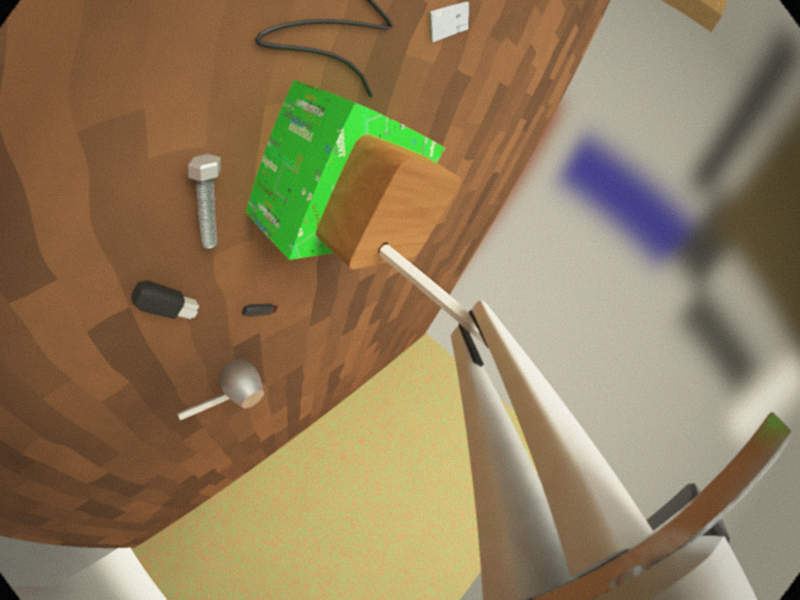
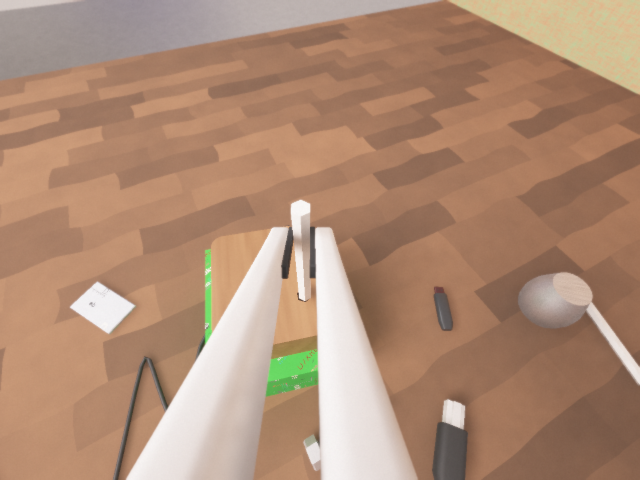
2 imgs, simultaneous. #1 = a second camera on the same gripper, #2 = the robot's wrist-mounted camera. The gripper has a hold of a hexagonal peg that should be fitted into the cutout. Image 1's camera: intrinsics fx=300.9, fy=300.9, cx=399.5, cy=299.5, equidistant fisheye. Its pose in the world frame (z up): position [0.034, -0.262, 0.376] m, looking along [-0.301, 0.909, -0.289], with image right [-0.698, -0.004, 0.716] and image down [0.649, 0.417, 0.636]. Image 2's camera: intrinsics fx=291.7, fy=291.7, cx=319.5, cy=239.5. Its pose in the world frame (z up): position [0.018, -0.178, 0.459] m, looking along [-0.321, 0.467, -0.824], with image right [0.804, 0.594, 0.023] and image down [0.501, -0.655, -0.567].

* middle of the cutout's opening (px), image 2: [304, 295]
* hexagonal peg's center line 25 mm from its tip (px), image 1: [417, 278]
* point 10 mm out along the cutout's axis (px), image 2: [303, 287]
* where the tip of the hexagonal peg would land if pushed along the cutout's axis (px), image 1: [382, 248]
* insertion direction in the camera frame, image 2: [-0.02, 0.57, 0.82]
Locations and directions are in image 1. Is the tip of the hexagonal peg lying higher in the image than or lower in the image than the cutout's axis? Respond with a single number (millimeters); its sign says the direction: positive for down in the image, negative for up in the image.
0.7
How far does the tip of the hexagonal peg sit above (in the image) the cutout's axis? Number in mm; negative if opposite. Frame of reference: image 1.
-0.7
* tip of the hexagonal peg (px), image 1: [383, 250]
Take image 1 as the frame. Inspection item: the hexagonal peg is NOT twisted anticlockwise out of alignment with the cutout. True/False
True
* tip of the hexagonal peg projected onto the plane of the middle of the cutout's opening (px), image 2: [305, 295]
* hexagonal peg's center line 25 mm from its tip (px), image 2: [304, 274]
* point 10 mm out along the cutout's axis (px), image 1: [396, 258]
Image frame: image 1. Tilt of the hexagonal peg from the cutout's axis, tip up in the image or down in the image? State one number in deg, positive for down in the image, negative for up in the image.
0
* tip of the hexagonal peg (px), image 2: [305, 294]
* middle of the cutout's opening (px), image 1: [382, 247]
